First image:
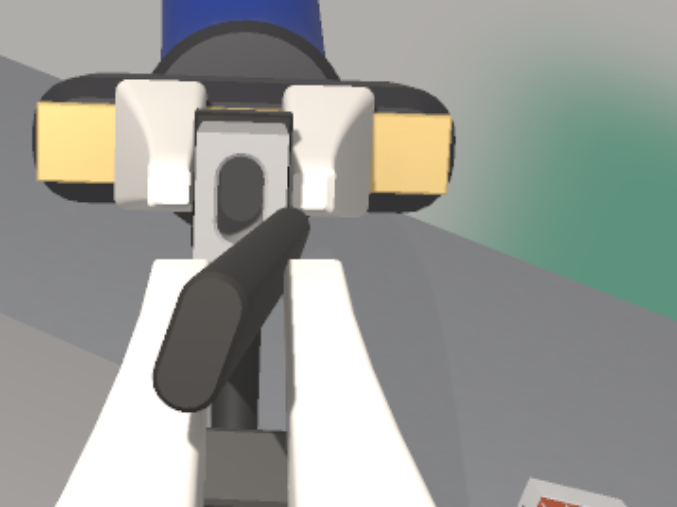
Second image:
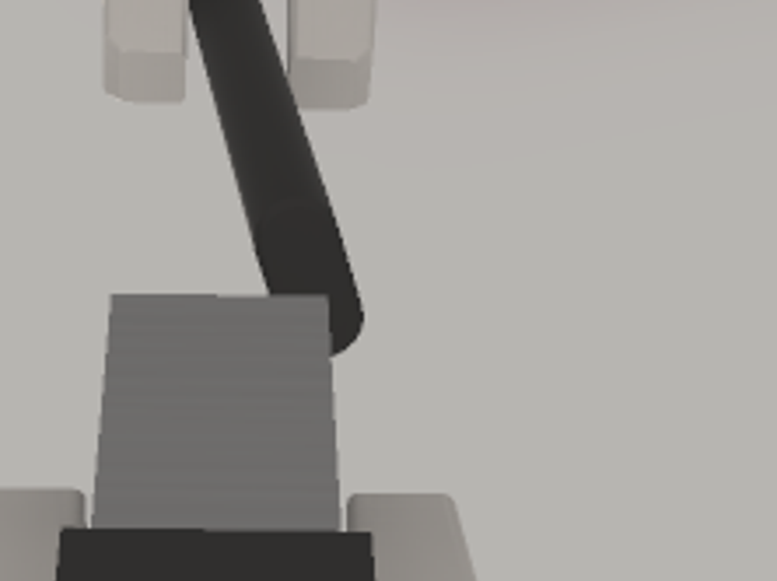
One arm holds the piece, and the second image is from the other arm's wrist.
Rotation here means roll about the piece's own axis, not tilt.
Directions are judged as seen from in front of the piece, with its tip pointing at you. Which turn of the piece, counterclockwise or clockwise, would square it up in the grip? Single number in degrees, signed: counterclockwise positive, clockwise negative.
-19.5
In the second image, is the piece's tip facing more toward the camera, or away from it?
Toward
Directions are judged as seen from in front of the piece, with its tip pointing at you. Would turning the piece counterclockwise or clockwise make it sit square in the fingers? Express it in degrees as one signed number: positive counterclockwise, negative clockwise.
-19.5
